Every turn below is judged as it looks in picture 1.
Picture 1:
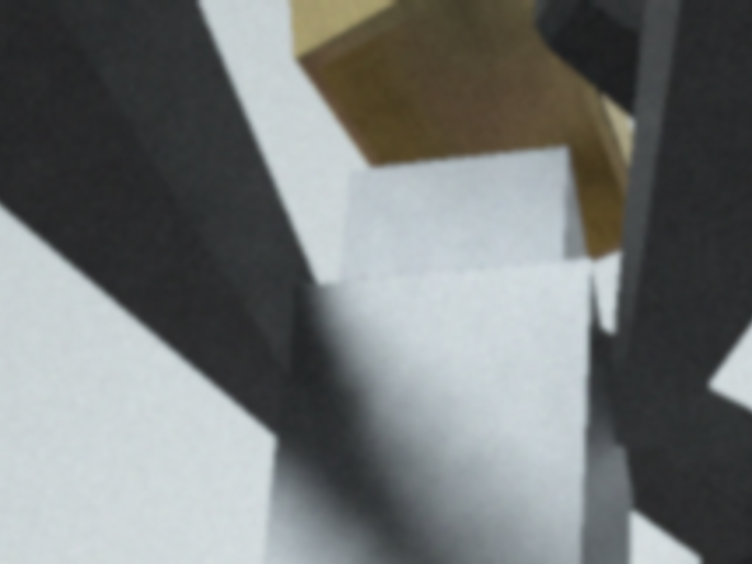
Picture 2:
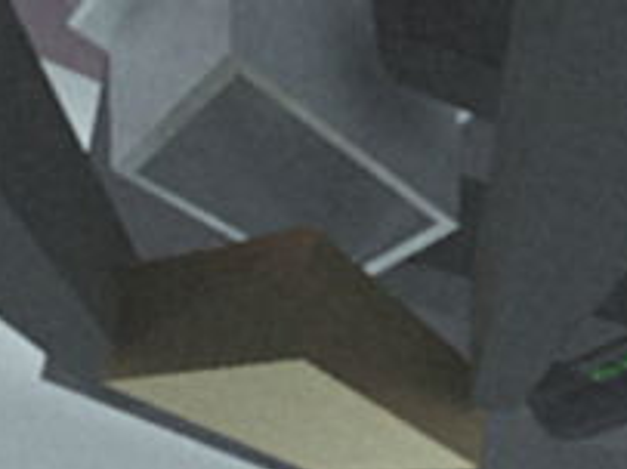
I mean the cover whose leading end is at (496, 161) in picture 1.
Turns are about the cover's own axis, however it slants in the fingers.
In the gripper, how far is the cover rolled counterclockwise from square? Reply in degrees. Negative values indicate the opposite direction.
-31.4
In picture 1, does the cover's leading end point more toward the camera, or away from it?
Toward
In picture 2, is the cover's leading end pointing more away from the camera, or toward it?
Away
